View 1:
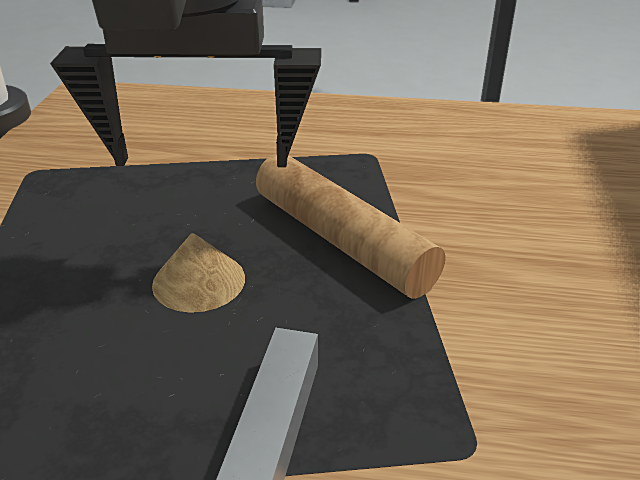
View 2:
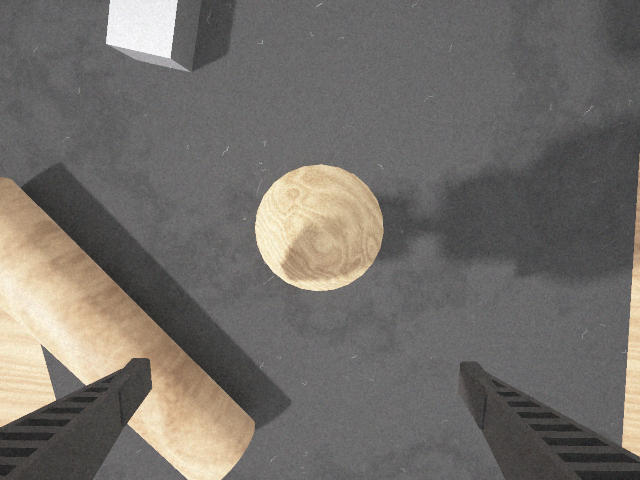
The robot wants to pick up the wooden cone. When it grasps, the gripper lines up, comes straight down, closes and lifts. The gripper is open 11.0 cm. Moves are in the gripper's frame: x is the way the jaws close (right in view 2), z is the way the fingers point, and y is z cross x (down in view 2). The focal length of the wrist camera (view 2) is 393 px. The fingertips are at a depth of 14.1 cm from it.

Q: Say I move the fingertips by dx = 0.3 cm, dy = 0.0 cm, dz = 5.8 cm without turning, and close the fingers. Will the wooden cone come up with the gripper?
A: No

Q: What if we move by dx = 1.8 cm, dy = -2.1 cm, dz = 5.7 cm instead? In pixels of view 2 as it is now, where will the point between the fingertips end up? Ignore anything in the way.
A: (345, 272)

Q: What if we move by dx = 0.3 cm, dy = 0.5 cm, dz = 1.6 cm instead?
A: (315, 366)

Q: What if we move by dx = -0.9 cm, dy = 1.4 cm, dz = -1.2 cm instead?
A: (277, 434)

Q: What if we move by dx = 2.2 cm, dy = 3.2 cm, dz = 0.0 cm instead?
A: (362, 453)

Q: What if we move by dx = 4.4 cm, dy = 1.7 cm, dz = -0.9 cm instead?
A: (431, 433)

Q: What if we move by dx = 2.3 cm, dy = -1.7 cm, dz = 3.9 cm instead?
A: (360, 294)

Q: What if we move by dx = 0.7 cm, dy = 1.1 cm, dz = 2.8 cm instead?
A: (323, 363)

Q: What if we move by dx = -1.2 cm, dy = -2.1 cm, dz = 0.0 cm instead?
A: (270, 320)
